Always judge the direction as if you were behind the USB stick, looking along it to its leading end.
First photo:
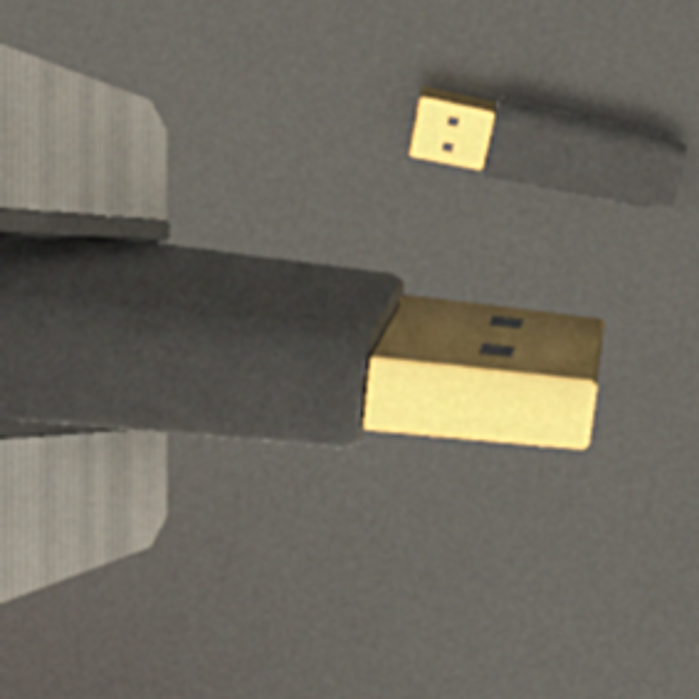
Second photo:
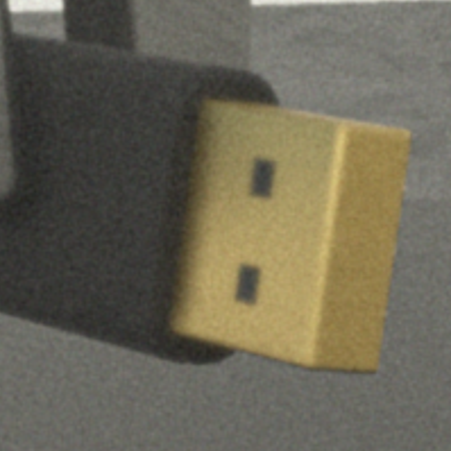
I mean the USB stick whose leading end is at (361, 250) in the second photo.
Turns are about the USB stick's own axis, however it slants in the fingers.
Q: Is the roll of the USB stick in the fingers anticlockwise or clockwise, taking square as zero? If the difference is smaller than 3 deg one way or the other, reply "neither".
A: clockwise
